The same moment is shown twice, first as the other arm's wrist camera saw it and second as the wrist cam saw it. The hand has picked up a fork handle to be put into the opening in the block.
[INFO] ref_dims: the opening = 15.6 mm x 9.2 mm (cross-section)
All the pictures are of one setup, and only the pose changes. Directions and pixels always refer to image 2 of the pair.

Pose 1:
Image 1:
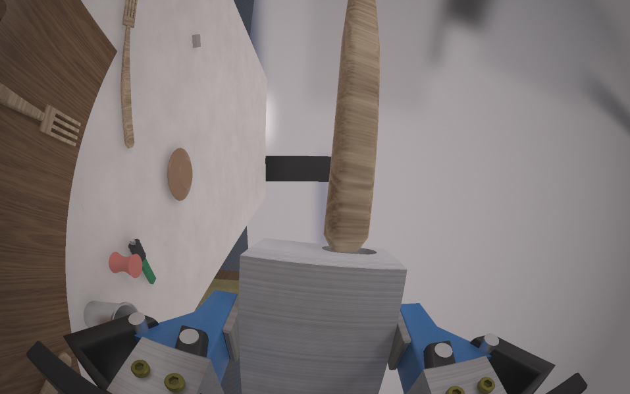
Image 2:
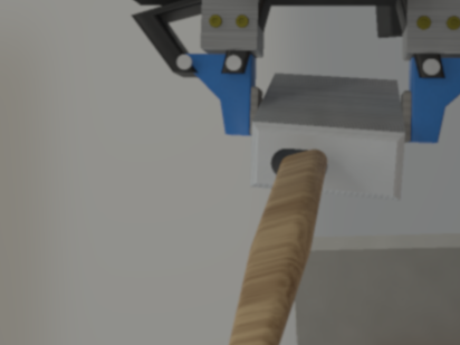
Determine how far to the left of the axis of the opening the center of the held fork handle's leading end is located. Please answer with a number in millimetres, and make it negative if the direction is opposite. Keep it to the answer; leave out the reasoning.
-1

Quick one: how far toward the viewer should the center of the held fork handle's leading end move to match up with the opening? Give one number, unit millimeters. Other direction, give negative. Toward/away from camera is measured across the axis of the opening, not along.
-2
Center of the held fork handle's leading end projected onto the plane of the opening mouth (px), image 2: (305, 159)

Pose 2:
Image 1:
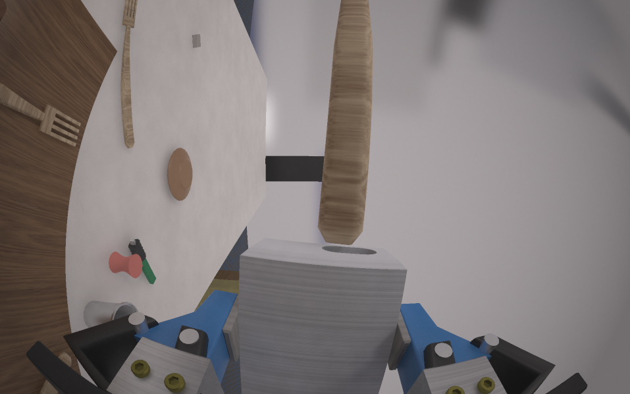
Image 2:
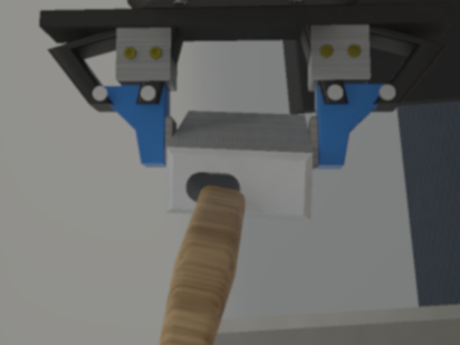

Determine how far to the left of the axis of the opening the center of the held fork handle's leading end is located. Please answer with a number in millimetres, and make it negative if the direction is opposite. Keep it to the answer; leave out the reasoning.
-3

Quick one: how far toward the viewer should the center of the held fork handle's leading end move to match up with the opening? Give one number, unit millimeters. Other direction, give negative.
1
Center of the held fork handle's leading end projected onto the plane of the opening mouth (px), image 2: (223, 194)

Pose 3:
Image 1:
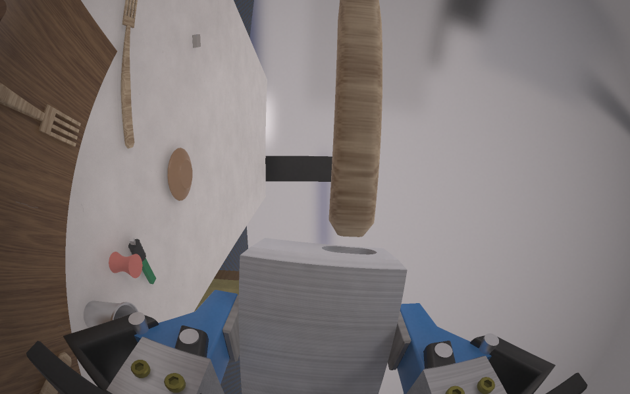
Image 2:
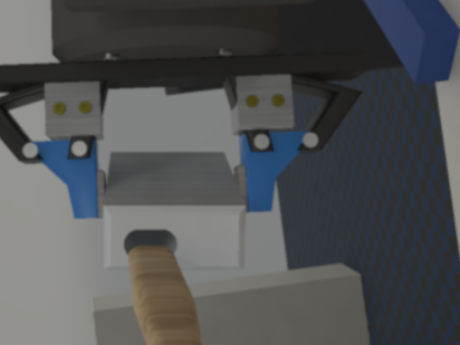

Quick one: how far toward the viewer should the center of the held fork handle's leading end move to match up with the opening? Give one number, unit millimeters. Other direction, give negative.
2
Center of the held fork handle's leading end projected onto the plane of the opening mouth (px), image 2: (150, 250)
